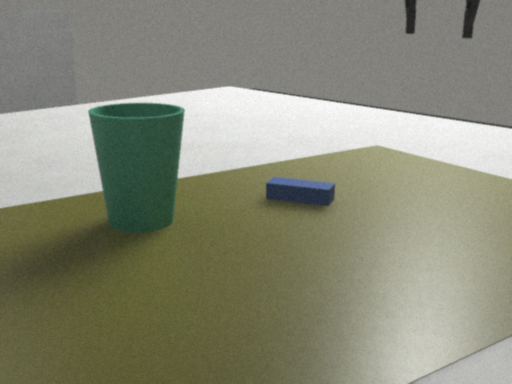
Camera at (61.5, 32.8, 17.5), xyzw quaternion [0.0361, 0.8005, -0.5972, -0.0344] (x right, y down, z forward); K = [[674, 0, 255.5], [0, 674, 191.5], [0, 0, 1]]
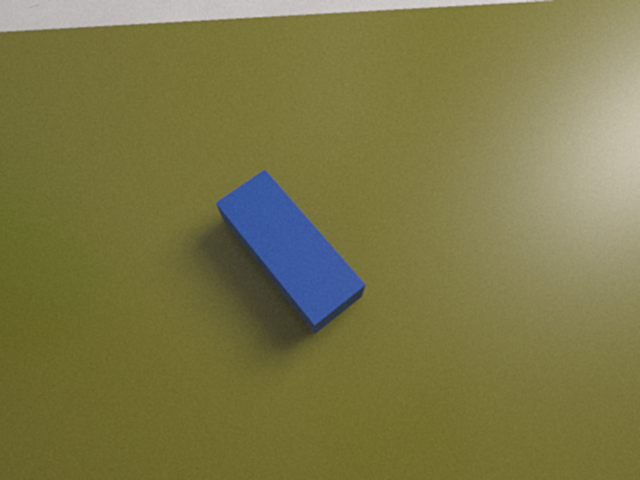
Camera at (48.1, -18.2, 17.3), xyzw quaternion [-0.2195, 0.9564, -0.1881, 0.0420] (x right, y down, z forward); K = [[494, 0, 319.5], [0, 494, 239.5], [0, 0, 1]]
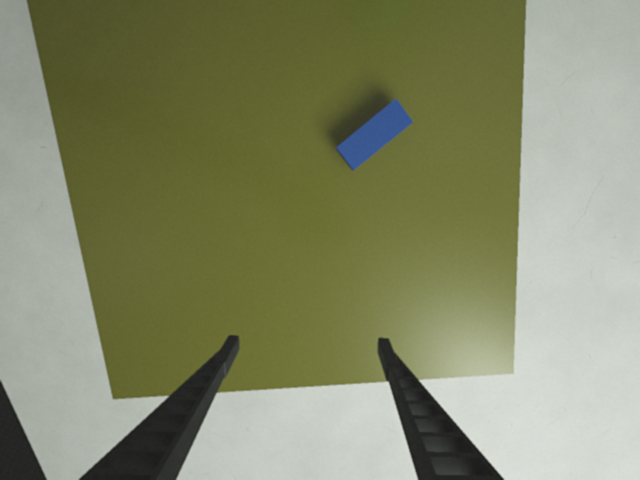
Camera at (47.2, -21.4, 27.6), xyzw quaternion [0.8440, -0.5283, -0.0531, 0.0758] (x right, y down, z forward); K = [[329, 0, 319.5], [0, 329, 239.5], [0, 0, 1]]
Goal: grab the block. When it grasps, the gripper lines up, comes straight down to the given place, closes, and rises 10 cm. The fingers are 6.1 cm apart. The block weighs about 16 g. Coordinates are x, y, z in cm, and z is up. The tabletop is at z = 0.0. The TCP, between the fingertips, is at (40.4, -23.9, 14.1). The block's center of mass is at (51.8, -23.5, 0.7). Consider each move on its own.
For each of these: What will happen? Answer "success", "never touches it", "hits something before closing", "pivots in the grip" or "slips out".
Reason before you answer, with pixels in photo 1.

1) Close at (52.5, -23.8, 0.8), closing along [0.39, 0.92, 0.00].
Open fingertips: (283, 198) and (300, 180)
Their height above the table: 0.8 cm
Way in: clear.
The fingers overlap it by 0.6 cm from their tips.
Width at the pads: 2.1 cm
Once gripped, the pads press on it head-on.
Weight: about 16 g
Center of mass: (300, 191), 0.8 cm horizontally from the middle of where it's gripped
The pads can hold that.
Answer: success

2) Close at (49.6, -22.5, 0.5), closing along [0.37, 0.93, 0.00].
Open fingertips: (320, 206) and (333, 187)
Their height above the table: 0.5 cm
Way in: clear.
The fingers overlap it by 1.0 cm from their tips.
Width at the pads: 2.1 cm
Once gripped, the pads press on it head-on.
Weight: about 16 g
Center of mass: (300, 191), 2.4 cm horizontally from the middle of where it's gripped
The pads can hold that.
Answer: success
